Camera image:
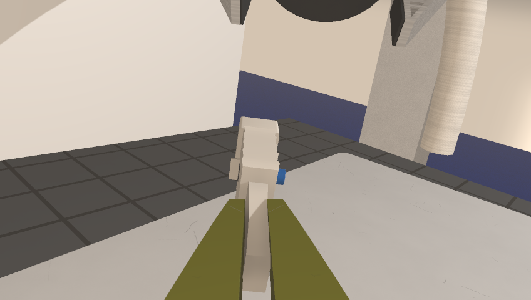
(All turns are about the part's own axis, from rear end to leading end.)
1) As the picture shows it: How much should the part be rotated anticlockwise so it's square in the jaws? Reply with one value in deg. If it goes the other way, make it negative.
8
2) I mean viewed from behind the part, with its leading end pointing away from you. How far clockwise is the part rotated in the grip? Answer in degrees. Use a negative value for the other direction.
8
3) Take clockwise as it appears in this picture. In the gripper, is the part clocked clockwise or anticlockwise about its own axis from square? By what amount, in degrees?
clockwise, 8°
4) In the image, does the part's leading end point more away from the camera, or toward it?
away
